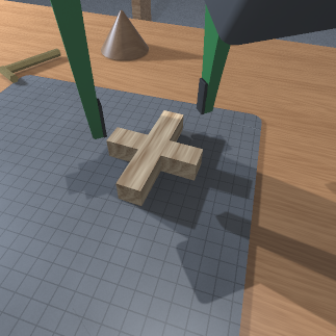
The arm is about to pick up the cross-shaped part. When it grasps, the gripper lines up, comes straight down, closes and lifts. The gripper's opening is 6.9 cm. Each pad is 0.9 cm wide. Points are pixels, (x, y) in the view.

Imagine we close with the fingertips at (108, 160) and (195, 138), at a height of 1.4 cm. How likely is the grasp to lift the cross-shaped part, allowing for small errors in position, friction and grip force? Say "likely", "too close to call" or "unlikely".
too close to call
